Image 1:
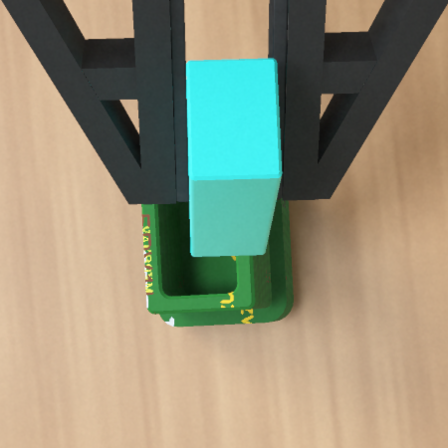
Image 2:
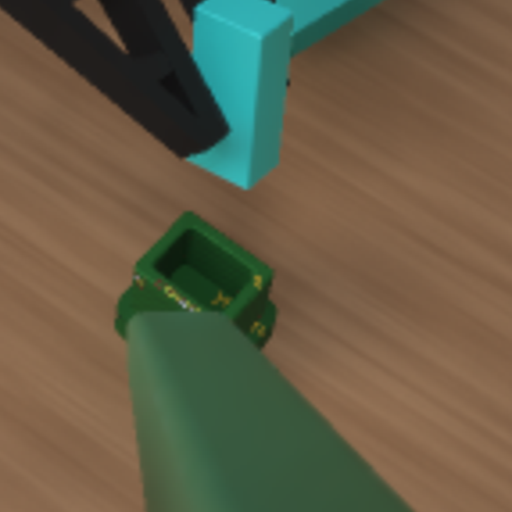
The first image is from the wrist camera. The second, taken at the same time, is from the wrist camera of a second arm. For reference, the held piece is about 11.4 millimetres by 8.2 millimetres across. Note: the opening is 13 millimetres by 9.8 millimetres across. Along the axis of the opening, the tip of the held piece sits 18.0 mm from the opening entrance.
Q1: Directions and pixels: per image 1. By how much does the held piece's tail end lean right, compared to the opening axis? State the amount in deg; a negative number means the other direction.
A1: 13
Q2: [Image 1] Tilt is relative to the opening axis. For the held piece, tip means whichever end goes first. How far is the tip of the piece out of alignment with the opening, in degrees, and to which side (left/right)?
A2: 13 degrees, left
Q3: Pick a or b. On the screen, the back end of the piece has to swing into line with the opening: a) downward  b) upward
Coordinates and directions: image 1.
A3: a
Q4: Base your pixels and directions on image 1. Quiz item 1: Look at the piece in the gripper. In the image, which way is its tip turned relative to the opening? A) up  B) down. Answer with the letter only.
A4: B
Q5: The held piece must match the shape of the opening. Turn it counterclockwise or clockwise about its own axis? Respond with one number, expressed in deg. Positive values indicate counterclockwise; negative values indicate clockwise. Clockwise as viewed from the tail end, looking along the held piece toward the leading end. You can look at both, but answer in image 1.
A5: 0
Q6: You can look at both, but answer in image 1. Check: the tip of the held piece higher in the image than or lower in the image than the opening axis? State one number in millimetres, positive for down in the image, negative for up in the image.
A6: -3.4
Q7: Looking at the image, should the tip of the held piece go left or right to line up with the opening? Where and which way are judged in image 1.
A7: Left
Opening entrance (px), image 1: [196, 243]
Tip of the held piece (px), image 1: [226, 206]
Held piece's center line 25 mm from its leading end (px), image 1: [233, 125]
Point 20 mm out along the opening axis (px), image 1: [155, 237]
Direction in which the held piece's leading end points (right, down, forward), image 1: [0.01, 0.22, 0.98]
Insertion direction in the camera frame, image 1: [0.23, -0.01, 0.97]
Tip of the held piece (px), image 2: [231, 162]
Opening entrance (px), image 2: [204, 268]
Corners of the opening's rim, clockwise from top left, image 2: [190, 224], [257, 271], [218, 314], [151, 265]
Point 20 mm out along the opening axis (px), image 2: [217, 200]
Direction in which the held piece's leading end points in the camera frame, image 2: [0.00, 0.79, 0.61]
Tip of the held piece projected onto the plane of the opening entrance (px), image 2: [219, 224]
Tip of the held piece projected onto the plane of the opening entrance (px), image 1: [255, 216]
